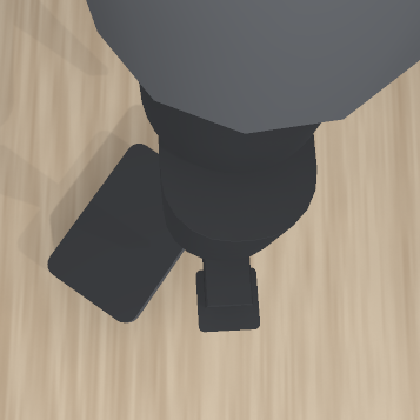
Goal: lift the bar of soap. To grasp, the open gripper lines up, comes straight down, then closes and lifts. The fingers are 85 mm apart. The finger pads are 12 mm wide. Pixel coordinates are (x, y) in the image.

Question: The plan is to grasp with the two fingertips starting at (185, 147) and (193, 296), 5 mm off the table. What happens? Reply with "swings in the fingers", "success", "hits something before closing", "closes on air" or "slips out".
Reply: slips out
